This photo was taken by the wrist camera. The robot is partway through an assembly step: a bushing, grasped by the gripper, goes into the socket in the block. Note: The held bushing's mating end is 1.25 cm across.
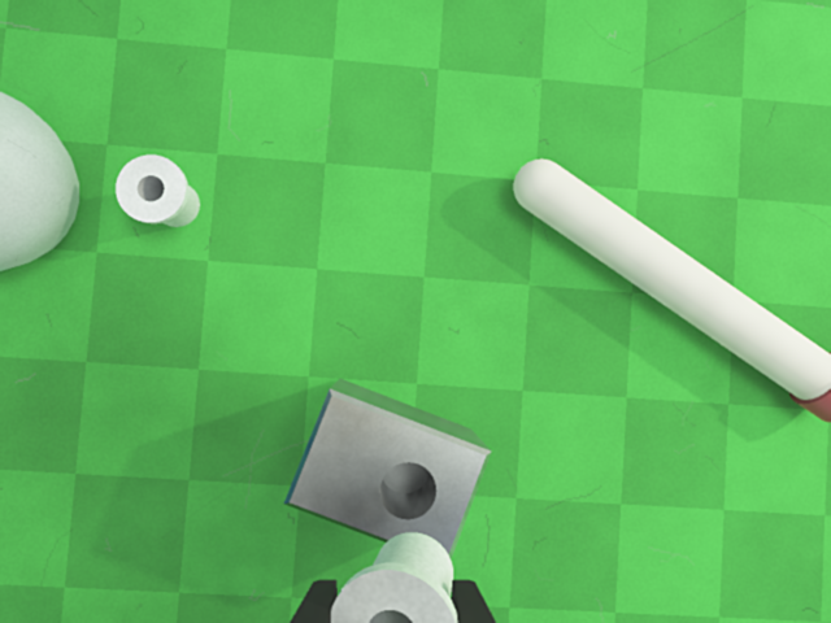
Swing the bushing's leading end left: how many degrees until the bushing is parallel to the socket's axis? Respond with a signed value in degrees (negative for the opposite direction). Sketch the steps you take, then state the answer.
Leading end at [414, 571]
10 mm back along its center line: [402, 605]
If it were straight, that would be at [417, 601]
The difference has a component of 15.4 px left
At about 7.14 px/mm, that's 15.4 / 7.14 = 2.2 mm
Its tail end leans asin(2.2 / 10) = 13° that way, so its leading end points right
=> 13

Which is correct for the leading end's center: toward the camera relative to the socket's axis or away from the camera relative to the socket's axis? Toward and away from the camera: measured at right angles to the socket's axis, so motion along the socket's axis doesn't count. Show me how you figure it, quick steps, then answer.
Leading end at [414, 571], socket at [408, 490]
Gap along the axis ≈ 36.7 mm
Pushed straight in, it lands at [405, 502]
Its miss has a component of 11.0 px away from the camera
Scale that way ≈ 4.51 px/mm
Offset = 11.0 / 4.51 = 2.4 mm
=> Away

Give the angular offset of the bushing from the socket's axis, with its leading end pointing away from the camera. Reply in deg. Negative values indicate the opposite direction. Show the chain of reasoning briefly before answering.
Leading end at [414, 571]
10 mm back along its center line: [402, 605]
If it were straight, that would be at [417, 601]
The difference has a component of 1.5 px away from the camera
At about 7.23 px/mm, that's 1.5 / 7.23 = 0.2 mm
Its tail end leans asin(0.2 / 10) = 1° that way, so its leading end points toward the camera
=> -1

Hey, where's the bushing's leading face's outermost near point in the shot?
[408, 532]

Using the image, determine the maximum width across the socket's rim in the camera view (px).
57

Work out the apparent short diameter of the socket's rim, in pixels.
56

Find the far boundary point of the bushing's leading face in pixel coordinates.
[419, 611]

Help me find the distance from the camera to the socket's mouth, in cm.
13.2 cm

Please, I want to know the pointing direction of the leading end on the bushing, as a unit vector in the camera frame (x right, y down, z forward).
[0.16, -0.01, 0.99]
